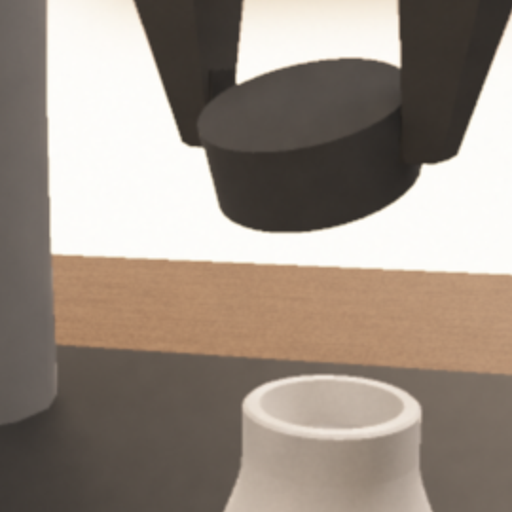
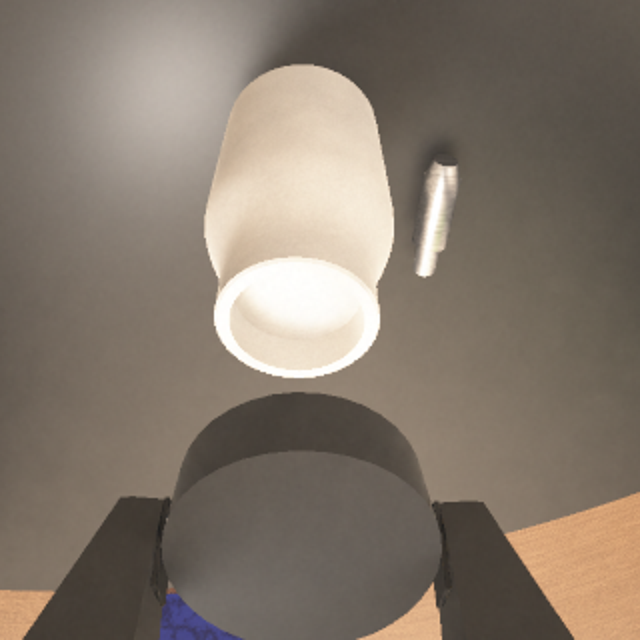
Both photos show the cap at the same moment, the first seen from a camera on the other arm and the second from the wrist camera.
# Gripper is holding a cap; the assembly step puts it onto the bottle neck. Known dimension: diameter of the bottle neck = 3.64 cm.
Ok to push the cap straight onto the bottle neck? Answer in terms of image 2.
Not yet. Tilt the cap's back end 21.5 degrees farther from the camera, pivoting on its leading end. Shift the cap 1 mm left and 5 mm farther from the camera. Then push it straight on.
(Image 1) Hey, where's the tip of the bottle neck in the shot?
(331, 402)
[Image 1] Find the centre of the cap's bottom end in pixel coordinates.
(318, 181)
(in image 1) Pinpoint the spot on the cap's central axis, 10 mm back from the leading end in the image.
(308, 134)
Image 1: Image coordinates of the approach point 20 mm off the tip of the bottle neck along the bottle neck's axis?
(333, 309)
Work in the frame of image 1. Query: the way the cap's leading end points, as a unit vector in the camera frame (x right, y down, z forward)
[0.24, 0.82, 0.52]
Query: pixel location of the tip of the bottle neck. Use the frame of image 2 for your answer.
(296, 324)
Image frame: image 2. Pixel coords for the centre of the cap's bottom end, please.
(300, 495)
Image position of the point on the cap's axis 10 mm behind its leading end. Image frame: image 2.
(301, 533)
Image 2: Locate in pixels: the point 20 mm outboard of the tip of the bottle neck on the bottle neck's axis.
(295, 393)
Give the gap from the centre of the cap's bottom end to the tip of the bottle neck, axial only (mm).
47
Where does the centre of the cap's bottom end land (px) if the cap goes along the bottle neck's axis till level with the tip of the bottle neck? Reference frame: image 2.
(303, 309)
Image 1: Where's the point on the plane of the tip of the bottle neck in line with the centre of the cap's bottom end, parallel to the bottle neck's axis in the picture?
(314, 408)
